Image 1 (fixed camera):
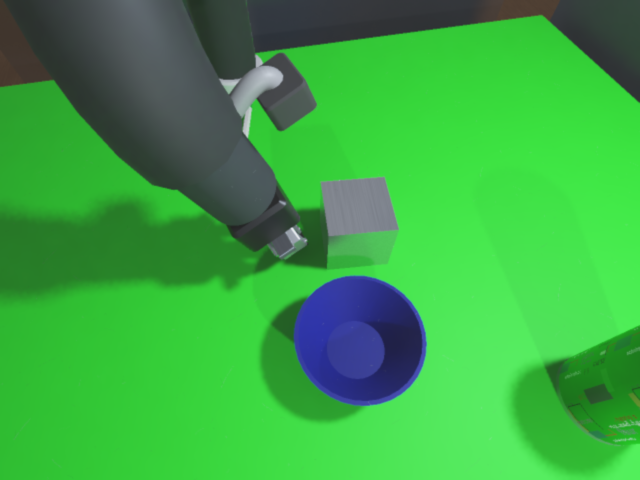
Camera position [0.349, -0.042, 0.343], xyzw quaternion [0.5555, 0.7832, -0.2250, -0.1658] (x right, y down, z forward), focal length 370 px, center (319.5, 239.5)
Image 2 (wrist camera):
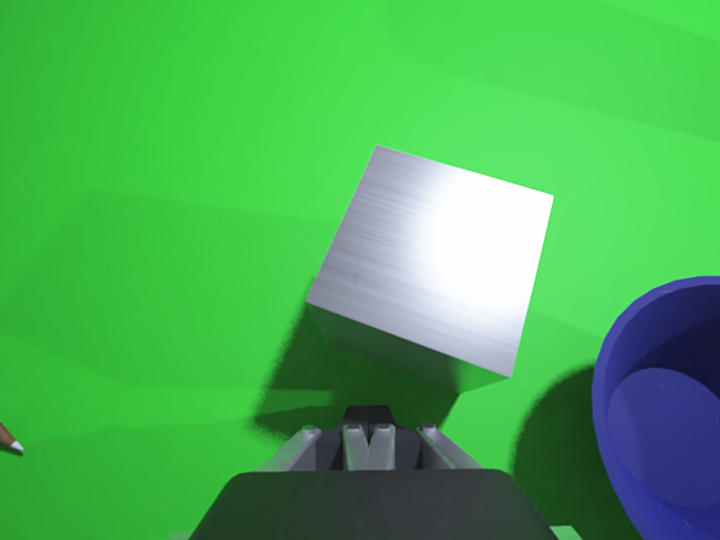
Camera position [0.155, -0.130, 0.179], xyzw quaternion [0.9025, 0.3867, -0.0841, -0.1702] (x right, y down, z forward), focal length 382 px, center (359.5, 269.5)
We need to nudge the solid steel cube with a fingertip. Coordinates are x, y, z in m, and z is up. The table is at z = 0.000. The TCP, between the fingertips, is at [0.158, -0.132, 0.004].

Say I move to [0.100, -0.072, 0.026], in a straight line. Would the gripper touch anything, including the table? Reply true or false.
true

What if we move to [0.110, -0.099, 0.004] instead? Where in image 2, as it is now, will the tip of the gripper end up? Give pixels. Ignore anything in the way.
[349, 300]
